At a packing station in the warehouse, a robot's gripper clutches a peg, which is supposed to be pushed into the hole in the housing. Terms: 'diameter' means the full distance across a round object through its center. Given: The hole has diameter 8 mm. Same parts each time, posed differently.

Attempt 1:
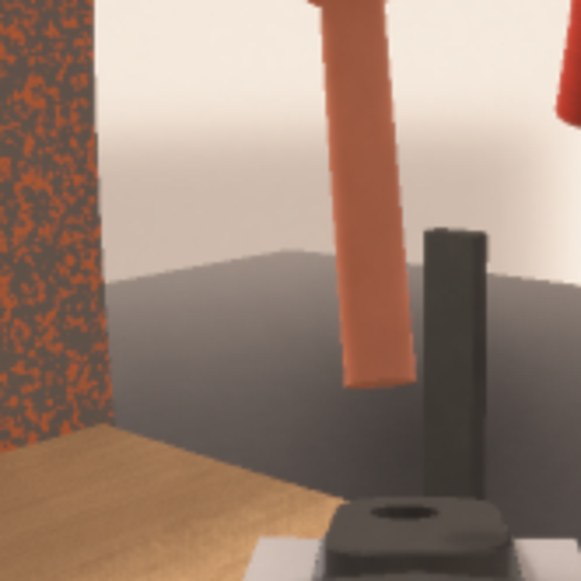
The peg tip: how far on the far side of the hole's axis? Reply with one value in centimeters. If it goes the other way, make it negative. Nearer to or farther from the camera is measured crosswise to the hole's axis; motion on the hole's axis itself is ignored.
-0.34

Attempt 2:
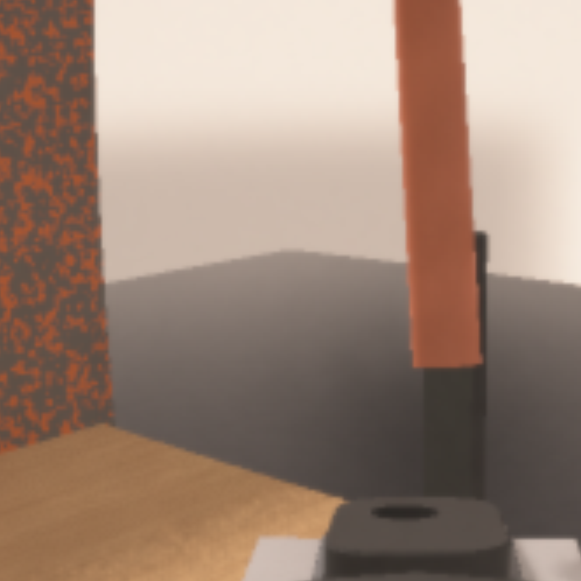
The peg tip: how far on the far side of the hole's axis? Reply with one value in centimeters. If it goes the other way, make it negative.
0.21

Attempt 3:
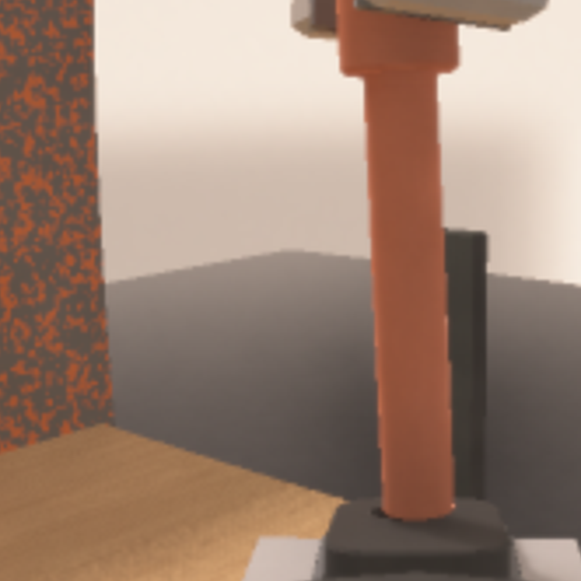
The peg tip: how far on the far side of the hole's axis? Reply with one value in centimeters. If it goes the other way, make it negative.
-0.42

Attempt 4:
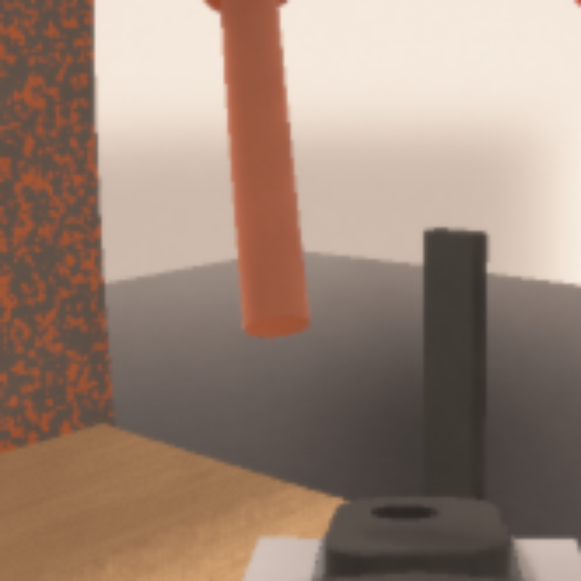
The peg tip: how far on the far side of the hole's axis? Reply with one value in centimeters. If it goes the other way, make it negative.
0.46

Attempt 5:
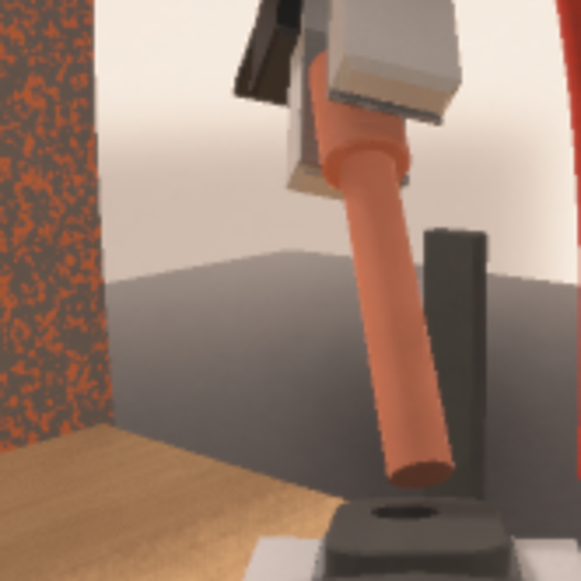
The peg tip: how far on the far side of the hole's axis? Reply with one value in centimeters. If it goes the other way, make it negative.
0.44

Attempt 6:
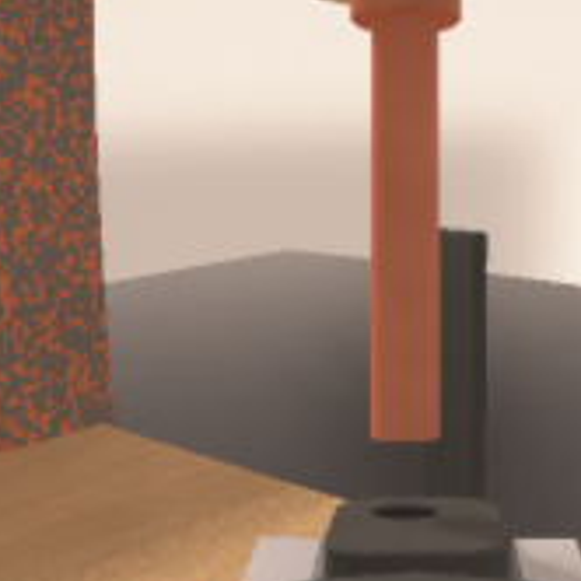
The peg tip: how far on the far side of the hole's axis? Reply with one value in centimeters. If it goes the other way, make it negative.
0.00

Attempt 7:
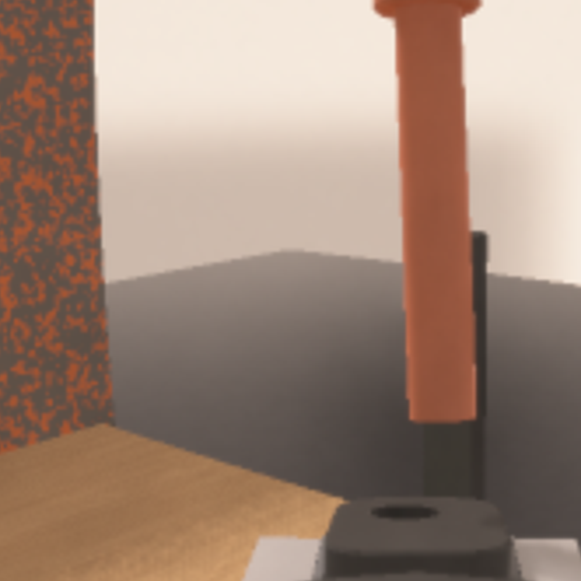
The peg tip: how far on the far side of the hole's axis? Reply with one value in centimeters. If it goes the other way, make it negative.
0.23

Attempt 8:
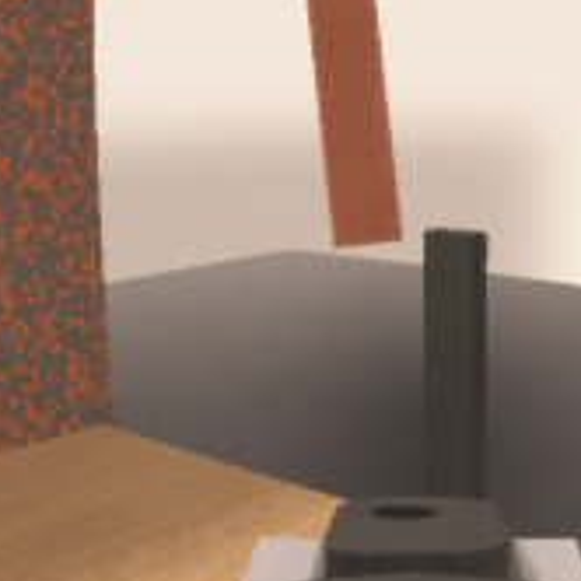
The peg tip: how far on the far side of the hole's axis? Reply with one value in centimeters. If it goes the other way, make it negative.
-0.18
